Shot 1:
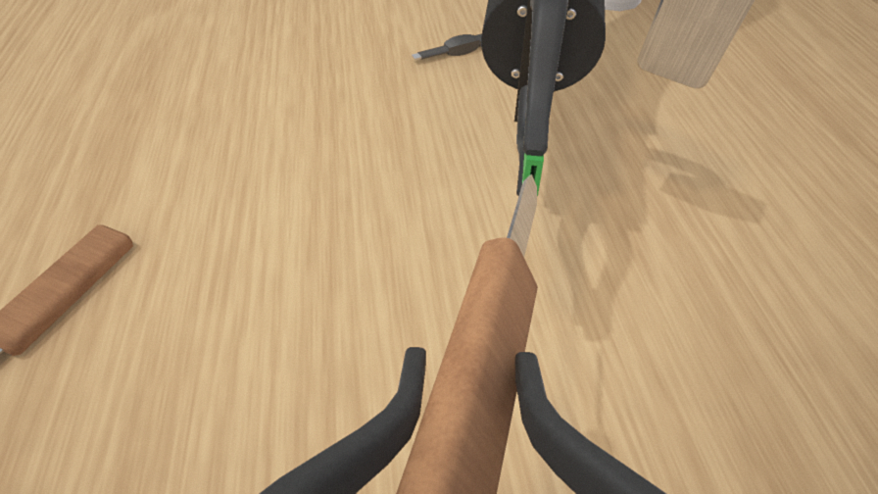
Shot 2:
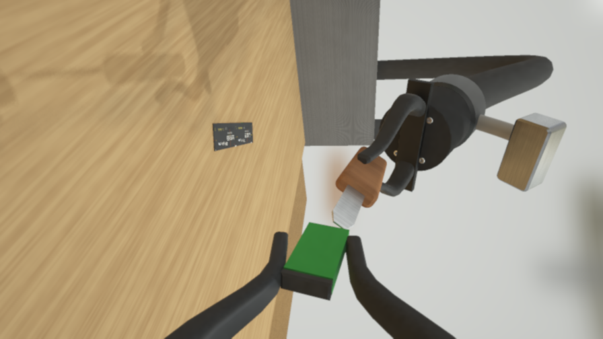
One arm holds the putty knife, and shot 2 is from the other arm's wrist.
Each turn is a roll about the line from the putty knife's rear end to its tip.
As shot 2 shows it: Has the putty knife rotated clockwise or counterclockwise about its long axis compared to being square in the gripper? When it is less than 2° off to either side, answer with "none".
Clockwise

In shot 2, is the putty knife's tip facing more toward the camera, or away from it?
Toward

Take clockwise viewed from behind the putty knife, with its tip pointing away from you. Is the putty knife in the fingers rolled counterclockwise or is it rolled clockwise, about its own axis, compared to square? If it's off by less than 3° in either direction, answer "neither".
Counterclockwise
